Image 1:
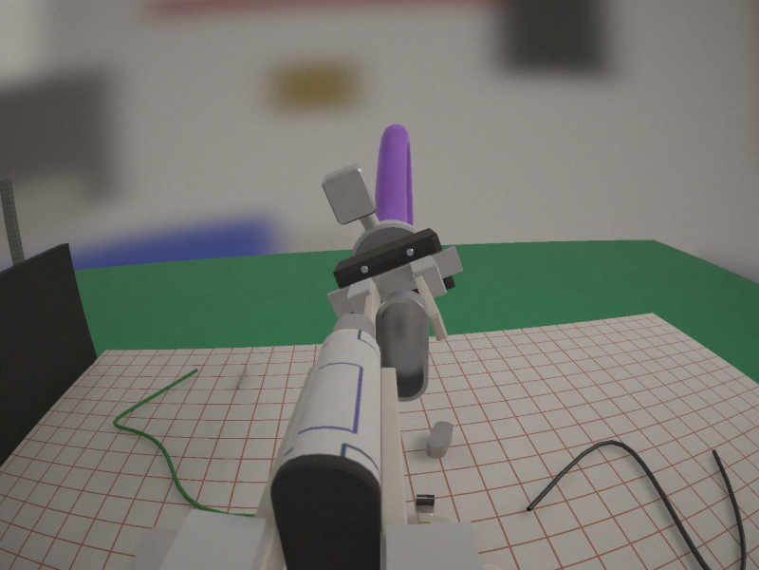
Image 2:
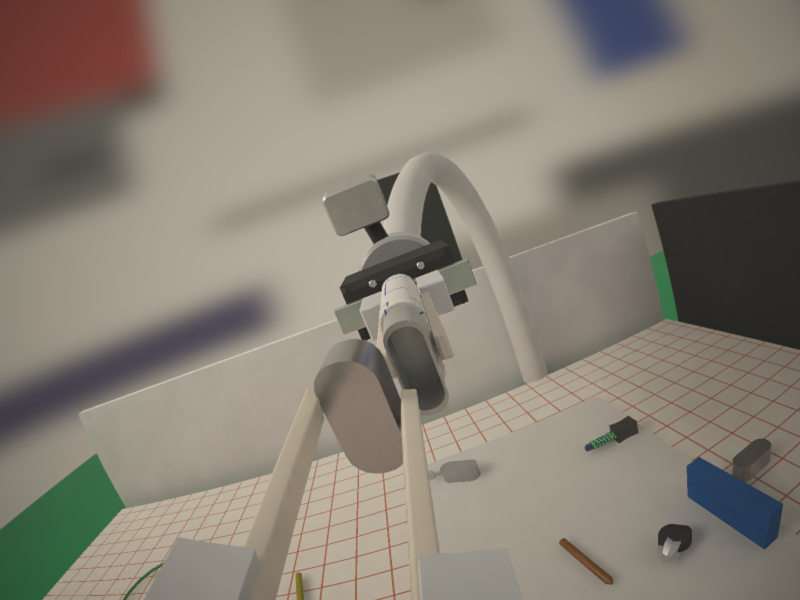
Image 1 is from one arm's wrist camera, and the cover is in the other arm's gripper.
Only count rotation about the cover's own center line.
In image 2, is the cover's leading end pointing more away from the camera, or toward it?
Away

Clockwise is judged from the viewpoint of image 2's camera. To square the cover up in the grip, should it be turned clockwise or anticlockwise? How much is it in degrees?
Clockwise, 19°
